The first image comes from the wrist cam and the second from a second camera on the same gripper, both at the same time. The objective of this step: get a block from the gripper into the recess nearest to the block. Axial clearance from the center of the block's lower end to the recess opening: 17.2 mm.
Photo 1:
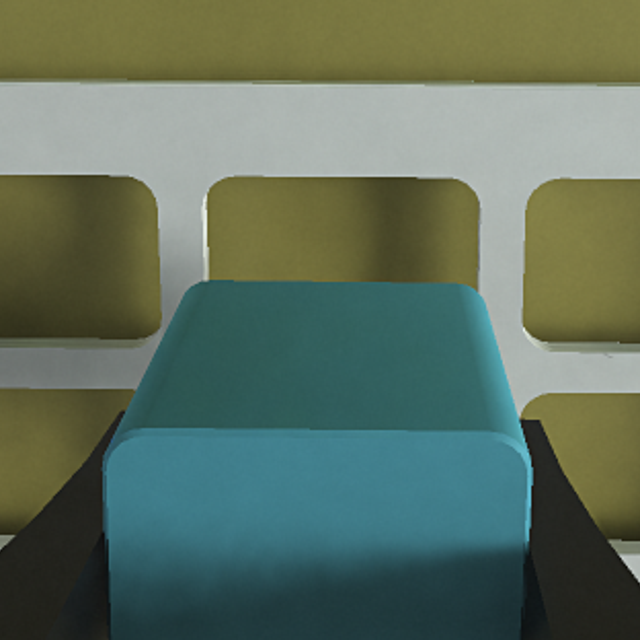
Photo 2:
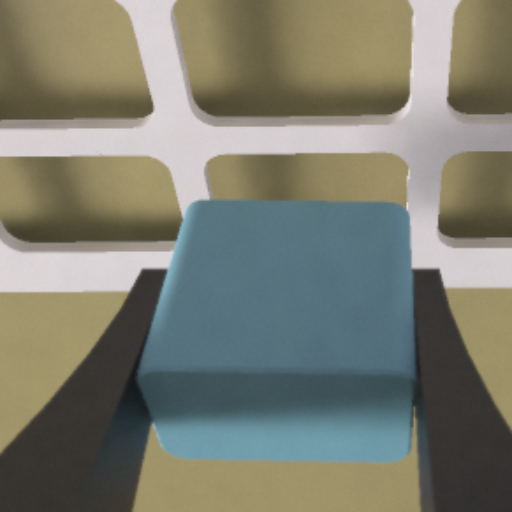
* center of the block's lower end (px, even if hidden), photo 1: (333, 372)
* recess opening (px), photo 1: (341, 265)
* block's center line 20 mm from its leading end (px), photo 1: (323, 479)
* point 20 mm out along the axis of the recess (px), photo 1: (331, 334)
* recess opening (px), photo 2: (309, 204)
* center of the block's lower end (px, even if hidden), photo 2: (300, 249)
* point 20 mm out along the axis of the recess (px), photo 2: (302, 287)
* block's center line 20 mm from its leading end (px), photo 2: (288, 353)
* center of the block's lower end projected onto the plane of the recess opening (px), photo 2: (307, 179)
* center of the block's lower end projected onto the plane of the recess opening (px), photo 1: (341, 307)
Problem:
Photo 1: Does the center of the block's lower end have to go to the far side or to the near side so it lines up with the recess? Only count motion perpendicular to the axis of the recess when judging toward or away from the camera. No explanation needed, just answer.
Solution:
near side
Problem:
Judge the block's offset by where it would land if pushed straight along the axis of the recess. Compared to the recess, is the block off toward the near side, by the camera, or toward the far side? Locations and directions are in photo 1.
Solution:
Toward the far side, 5.8 mm.
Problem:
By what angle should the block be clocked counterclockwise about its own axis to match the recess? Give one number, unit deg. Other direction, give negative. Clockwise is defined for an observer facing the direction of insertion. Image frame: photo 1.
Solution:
+1
